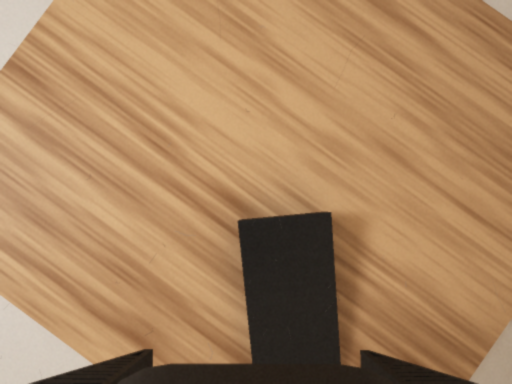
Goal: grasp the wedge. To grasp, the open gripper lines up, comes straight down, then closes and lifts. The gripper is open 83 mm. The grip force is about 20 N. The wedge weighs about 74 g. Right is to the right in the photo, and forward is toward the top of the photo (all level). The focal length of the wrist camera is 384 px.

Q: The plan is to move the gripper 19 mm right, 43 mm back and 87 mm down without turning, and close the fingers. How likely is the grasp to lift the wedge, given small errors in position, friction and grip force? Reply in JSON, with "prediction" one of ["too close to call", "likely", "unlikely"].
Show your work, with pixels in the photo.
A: Open fingertips: (220, 375) and (354, 376)
Their height above the table: 8 mm
Way in: clear.
Between the pads: nothing. They close 2 mm short of it.
Answer: {"prediction": "unlikely"}
